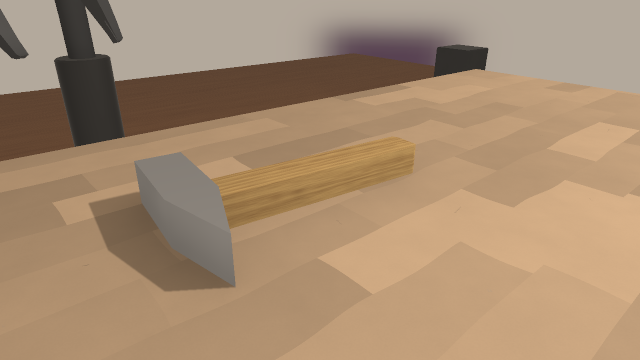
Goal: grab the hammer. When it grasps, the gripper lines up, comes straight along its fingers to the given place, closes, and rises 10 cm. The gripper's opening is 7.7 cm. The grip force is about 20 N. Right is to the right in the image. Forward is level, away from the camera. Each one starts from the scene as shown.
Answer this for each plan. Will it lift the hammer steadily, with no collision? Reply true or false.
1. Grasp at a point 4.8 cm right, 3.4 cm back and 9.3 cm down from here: false
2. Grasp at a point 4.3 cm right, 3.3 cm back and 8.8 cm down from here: false
